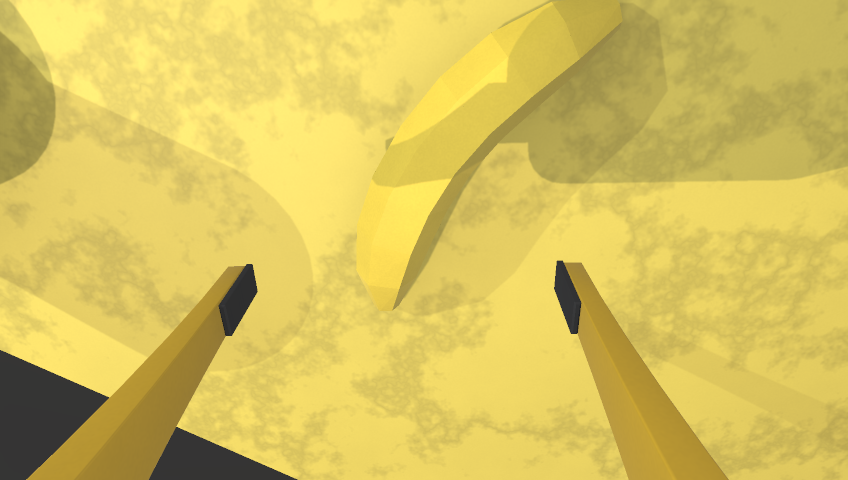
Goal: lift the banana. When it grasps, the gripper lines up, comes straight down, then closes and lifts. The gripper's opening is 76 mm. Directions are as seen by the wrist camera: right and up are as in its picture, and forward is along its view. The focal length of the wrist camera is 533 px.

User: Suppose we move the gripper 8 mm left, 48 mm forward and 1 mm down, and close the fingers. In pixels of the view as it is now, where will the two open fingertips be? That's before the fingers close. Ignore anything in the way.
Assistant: (275, 271) and (495, 269)

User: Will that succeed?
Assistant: No

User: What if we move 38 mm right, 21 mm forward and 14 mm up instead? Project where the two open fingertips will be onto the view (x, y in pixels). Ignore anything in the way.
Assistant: (408, 224) and (669, 220)

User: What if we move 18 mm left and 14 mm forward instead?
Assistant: (207, 273) and (477, 271)

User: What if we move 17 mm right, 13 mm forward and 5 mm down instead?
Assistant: (331, 291) and (606, 288)

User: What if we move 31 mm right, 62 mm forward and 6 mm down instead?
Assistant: (391, 281) and (597, 279)

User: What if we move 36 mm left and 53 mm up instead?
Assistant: (114, 69) and (410, 62)

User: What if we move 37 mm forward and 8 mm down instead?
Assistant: (291, 293) and (526, 291)

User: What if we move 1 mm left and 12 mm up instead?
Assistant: (252, 232) and (551, 228)
